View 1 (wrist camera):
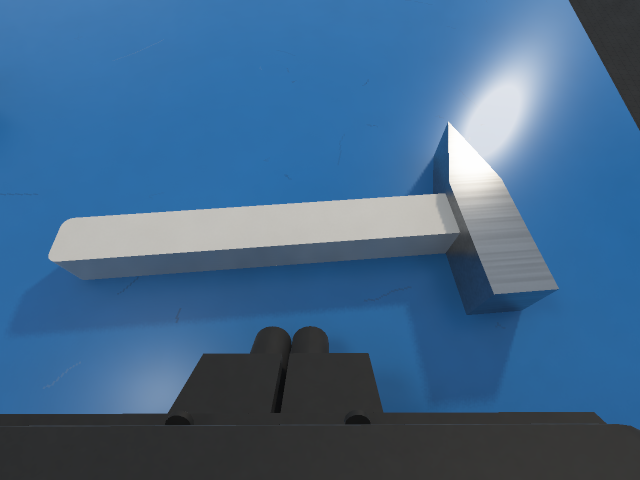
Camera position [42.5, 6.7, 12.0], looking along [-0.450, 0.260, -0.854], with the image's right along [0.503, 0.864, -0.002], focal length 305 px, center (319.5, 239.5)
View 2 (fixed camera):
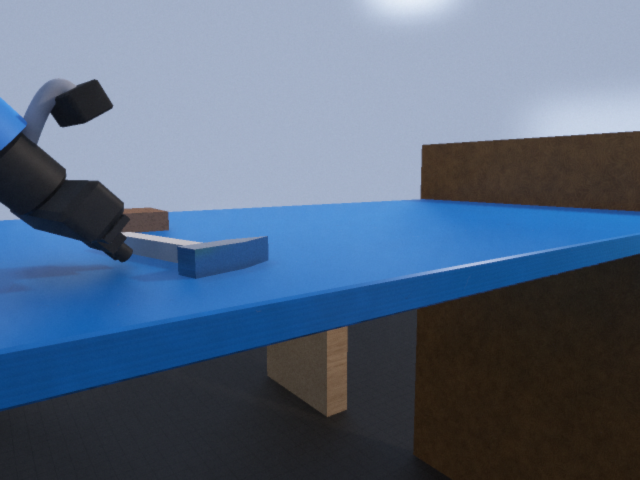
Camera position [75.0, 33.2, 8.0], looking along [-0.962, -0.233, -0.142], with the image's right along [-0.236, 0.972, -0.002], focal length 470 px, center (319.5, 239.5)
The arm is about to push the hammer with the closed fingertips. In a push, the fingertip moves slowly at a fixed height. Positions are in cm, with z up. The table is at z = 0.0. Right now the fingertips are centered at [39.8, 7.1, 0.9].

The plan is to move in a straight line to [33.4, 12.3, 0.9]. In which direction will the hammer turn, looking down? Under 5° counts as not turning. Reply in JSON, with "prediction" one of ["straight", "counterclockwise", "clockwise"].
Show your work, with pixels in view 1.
The push goes from [292, 342] to [325, 173].
In view 1, it goes mostly up.
The center of mass is at [452, 225].
The push's line passes left of the center of mass.
Pushing up, left of the center of mass, turns it clockwise.
Answer: {"prediction": "clockwise"}
